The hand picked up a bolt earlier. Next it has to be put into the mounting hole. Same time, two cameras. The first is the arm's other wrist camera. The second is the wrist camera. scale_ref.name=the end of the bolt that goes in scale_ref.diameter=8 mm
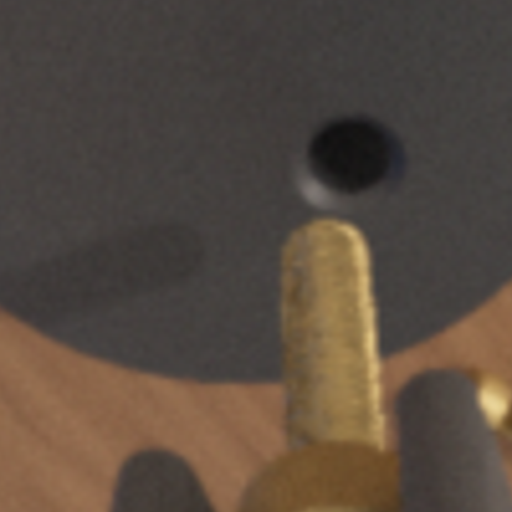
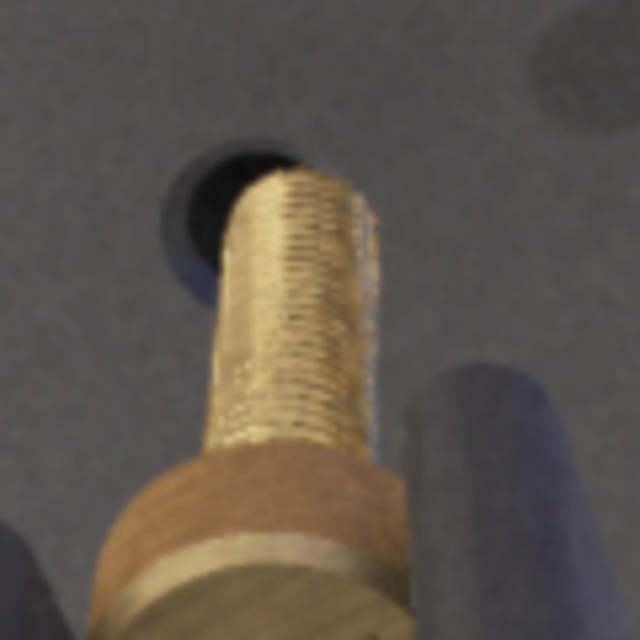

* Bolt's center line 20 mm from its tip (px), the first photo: (331, 385)
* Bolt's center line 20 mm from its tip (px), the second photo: (292, 416)
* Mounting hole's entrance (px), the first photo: (349, 165)
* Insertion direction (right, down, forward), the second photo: [0.03, -0.46, 0.89]
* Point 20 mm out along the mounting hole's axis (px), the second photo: (244, 397)
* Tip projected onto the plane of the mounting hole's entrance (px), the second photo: (307, 162)

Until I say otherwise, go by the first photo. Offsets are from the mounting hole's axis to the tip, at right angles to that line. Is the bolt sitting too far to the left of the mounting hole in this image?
Yes

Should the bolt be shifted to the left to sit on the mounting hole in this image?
No
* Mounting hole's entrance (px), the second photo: (260, 230)

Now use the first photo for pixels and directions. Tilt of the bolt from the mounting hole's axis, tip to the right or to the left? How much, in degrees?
0°
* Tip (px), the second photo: (303, 234)
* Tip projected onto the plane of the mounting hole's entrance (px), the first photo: (322, 201)
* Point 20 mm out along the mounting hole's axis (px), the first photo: (358, 278)
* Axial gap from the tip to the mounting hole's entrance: 10 mm
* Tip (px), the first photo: (324, 254)

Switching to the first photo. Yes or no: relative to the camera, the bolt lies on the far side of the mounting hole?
Yes

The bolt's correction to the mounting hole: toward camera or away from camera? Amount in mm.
Toward camera, 4 mm.
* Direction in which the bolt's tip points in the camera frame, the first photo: [-0.03, -0.61, 0.79]

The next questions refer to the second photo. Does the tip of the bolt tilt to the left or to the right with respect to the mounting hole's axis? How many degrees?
0°
